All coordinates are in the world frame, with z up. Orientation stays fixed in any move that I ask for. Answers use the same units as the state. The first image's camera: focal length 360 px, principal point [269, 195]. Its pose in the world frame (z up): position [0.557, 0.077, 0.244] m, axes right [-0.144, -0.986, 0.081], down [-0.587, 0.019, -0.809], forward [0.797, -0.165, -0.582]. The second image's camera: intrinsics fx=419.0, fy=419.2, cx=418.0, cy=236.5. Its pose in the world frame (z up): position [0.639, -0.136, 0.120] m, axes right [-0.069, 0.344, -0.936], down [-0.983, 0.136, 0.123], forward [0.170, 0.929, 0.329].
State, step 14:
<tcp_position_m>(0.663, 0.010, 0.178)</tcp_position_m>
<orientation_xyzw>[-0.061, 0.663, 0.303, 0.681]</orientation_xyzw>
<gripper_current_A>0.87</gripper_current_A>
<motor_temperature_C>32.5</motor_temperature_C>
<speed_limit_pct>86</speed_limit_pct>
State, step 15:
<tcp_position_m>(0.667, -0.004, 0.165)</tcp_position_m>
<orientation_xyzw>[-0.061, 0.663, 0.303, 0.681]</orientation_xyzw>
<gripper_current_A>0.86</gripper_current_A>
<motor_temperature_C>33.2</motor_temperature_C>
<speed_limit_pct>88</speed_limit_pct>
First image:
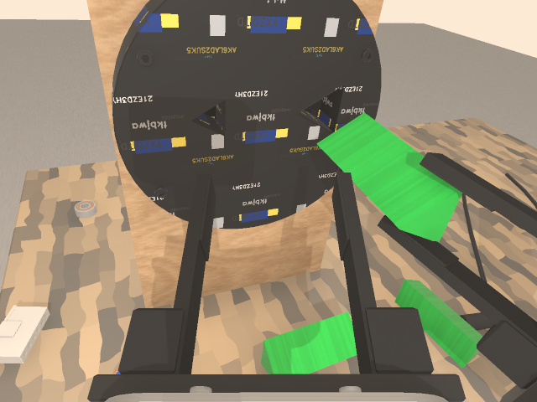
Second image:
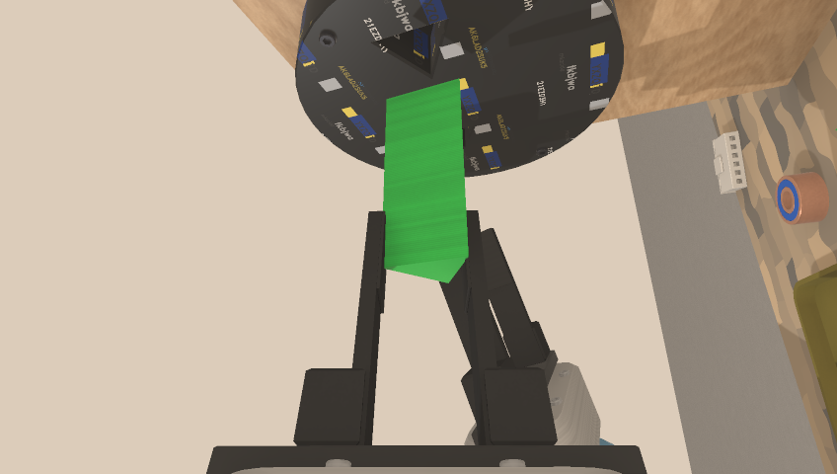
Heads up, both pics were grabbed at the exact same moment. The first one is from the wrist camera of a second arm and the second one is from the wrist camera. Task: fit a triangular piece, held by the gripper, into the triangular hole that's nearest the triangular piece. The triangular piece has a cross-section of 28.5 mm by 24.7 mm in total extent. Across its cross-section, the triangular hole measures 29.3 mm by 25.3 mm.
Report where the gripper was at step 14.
(0.663, 0.010, 0.178)
